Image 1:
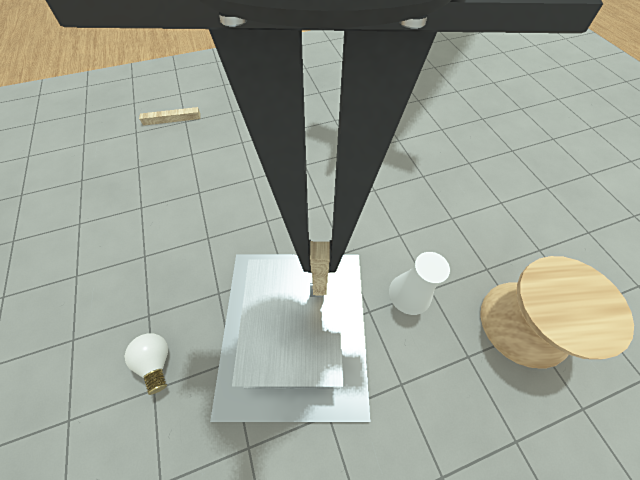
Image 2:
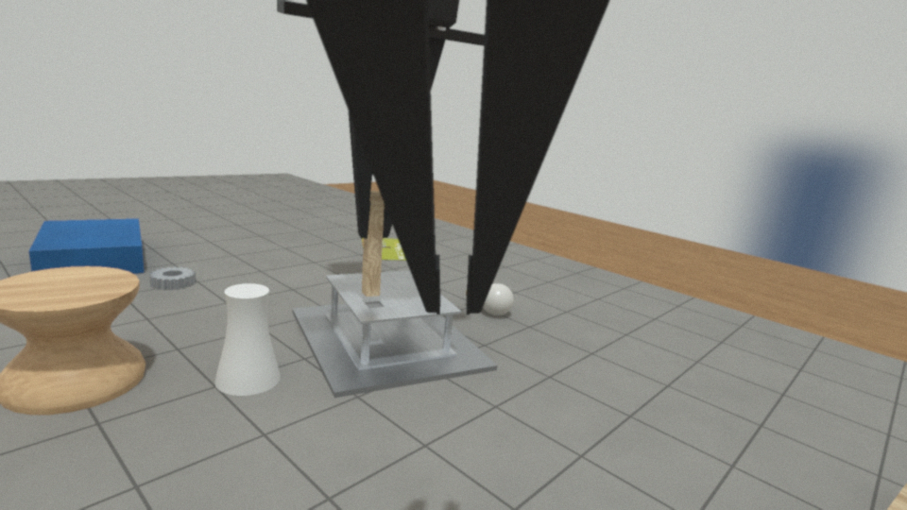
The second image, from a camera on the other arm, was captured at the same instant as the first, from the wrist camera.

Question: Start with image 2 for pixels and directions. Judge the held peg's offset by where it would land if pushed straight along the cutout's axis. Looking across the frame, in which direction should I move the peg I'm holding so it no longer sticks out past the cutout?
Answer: To the right.
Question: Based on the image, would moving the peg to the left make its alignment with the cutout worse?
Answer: Yes
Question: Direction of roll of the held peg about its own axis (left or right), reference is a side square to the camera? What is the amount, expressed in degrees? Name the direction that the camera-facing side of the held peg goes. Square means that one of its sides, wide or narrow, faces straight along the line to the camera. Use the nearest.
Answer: Unclear from this view: probably between 6° right and 38° right. I'd look again from closer, or from another side.
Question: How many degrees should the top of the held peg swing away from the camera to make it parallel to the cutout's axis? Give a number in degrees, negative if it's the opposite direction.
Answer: -3
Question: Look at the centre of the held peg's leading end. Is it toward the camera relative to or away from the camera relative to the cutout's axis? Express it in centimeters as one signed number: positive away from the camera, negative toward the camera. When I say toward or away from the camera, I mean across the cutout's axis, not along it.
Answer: +0.06
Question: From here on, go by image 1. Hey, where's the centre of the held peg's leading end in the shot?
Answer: (320,288)
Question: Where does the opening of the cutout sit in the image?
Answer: (316,289)
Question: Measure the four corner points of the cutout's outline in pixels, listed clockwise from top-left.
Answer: (309,283), (323,283), (323,296), (309,296)
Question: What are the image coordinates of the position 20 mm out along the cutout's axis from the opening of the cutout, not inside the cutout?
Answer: (316,279)
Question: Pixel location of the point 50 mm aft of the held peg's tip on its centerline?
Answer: (320,261)
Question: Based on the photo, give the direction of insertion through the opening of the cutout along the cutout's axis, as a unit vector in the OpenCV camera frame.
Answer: [0.00, 0.49, 0.87]
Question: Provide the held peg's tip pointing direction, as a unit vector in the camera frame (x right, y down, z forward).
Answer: [0.00, 0.44, 0.90]
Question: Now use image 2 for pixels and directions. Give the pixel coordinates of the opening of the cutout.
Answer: (374,304)
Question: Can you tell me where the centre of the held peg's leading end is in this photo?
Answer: (370,294)
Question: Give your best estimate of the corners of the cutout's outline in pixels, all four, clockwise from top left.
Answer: (364,302), (379,301), (384,306), (369,308)
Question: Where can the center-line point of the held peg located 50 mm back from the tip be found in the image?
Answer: (373,217)
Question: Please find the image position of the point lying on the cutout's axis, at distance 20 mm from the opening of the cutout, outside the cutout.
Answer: (376,275)
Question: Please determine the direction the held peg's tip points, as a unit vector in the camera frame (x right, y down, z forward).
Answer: [-0.07, 0.97, 0.22]
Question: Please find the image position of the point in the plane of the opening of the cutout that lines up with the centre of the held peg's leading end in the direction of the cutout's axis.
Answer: (370,304)
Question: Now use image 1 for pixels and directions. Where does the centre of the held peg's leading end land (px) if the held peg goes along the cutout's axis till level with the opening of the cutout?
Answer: (320,291)
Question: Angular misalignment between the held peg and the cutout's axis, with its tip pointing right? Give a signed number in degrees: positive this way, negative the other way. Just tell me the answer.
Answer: 0
